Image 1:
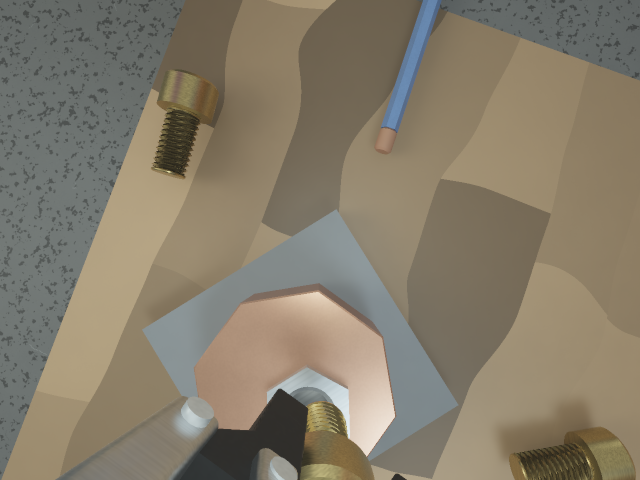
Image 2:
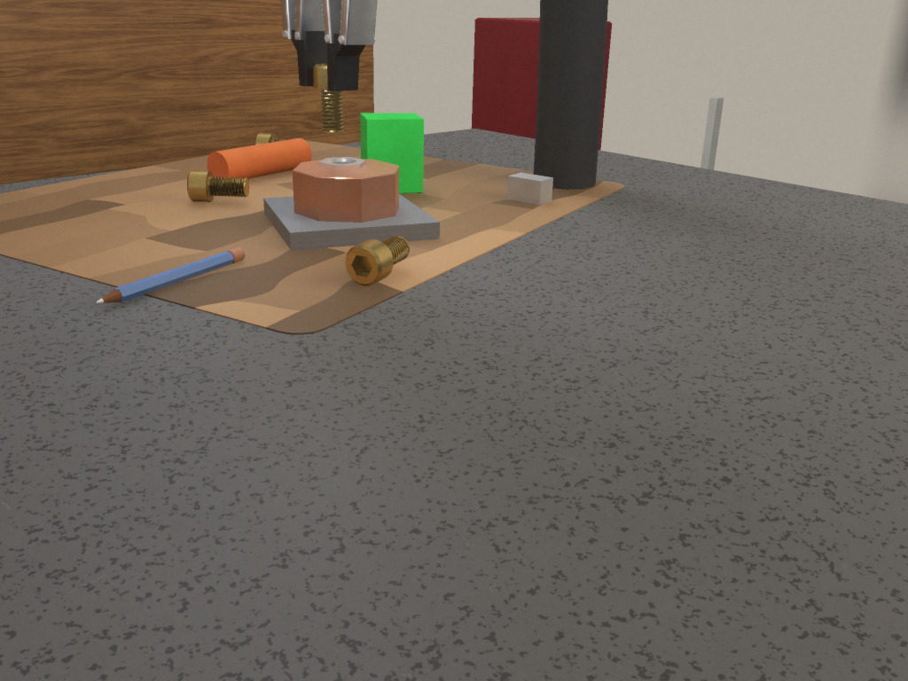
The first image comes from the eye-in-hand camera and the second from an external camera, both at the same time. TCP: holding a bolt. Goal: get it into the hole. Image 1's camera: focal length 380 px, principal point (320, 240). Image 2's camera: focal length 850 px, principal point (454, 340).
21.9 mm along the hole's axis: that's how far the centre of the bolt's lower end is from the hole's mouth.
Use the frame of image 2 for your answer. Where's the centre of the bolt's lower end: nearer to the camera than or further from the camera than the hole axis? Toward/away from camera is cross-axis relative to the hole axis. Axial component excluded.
Nearer
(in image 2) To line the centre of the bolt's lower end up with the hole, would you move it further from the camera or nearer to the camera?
Further
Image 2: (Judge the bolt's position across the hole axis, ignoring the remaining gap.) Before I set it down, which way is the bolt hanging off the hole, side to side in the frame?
Left
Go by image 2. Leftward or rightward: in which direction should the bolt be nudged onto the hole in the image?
Rightward
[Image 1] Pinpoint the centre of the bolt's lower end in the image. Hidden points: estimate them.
(321, 425)
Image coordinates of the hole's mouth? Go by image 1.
(308, 414)
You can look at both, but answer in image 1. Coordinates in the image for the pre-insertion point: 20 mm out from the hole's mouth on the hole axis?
(305, 442)
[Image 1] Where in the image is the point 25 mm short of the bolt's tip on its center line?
(321, 473)
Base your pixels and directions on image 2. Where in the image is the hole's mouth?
(342, 161)
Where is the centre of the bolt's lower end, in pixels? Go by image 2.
(332, 131)
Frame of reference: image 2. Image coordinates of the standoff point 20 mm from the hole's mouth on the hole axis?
(341, 132)
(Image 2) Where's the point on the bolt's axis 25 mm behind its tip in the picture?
(331, 94)
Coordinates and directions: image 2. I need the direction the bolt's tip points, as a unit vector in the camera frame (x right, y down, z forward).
[-0.03, 0.93, 0.38]
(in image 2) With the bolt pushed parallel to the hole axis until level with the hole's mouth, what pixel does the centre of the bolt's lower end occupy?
(333, 162)
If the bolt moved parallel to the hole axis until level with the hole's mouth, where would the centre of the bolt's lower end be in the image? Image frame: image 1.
(321, 397)
